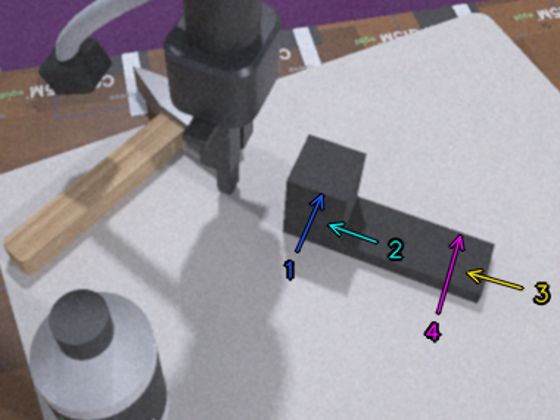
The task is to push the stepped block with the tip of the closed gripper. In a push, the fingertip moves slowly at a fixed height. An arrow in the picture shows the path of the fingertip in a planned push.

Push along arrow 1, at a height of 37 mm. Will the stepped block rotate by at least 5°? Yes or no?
Yes
